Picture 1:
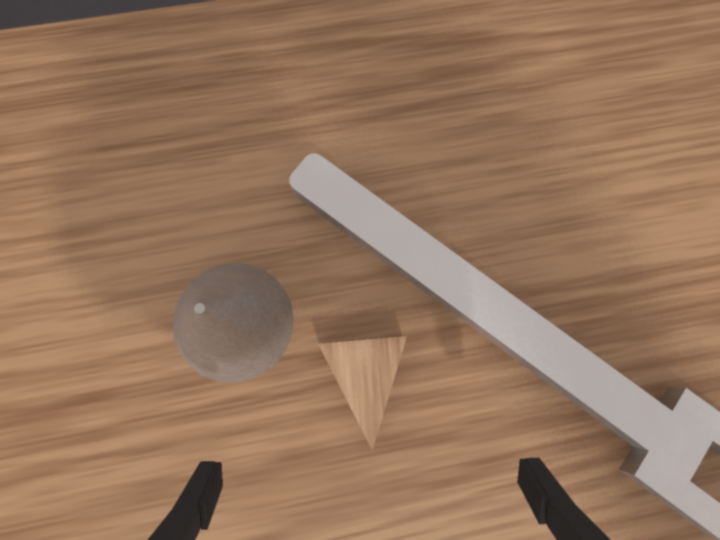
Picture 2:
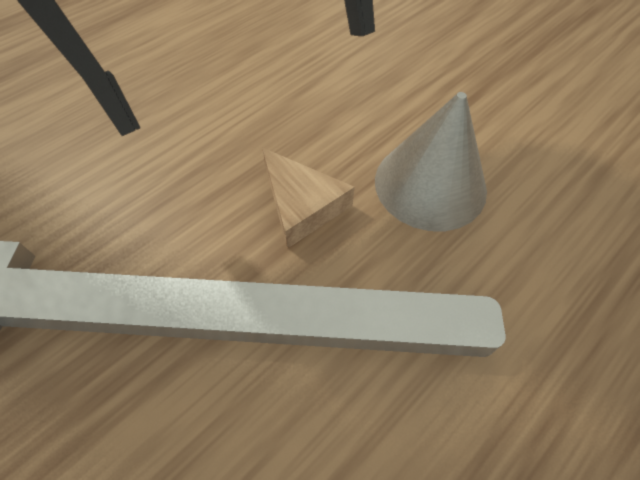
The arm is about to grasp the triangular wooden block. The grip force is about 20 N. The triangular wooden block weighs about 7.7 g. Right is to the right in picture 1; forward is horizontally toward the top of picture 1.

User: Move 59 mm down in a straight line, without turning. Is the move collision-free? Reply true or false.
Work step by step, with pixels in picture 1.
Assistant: Path of the gripper's tip: (371, 471) to (364, 443)
Height above the table: 53 mm to -6 mm
After 52 mm, a finger hits the table at (245, 456).
Answer: false
